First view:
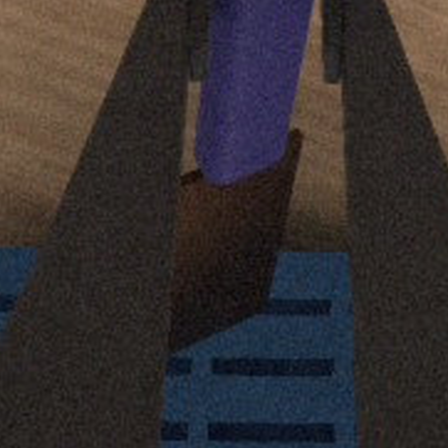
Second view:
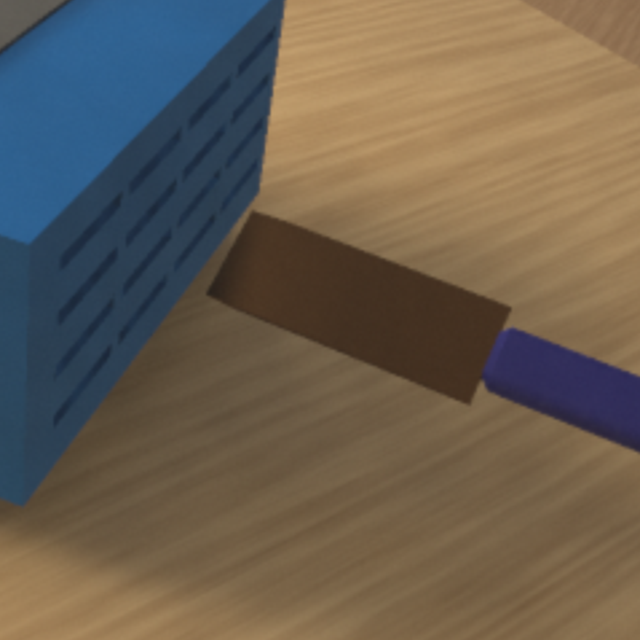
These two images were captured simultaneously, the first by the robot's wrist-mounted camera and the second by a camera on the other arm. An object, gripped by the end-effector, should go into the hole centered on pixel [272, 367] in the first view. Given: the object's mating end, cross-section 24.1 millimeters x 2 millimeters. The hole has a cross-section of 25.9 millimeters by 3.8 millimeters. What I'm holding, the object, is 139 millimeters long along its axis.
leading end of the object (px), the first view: x=210, y=333
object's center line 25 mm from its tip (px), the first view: x=220, y=273
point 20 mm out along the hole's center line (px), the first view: x=274, y=323
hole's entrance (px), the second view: x=147, y=260
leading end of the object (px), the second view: x=229, y=252
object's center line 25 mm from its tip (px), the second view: x=327, y=290
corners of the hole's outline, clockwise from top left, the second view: x=172, y=225, x=170, y=238, x=121, y=298, x=122, y=285
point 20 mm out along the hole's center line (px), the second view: x=229, y=288
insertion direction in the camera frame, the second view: [-0.93, -0.29, 0.24]
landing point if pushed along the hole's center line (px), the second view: x=171, y=233
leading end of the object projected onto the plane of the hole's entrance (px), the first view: x=212, y=365
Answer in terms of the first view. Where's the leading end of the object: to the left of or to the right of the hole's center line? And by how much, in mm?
left, 12.7 mm
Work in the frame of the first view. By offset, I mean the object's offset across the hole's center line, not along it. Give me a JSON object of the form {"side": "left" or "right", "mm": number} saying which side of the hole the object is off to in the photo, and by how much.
{"side": "left", "mm": 12.7}
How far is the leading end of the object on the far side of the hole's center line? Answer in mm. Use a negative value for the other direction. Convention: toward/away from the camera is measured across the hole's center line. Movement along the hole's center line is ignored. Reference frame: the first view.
+0.6
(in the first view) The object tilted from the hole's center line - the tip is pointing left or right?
left
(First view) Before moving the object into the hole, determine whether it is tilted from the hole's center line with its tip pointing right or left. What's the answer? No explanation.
left
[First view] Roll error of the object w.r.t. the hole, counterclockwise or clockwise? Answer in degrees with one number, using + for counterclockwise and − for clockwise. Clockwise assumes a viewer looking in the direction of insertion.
+29
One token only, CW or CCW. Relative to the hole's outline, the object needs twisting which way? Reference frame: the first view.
CW
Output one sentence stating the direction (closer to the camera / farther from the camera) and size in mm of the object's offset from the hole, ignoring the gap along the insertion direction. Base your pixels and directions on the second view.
The object is 10.1 mm farther from the camera.
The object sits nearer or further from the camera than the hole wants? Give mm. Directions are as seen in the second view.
Further, 10.1 mm.
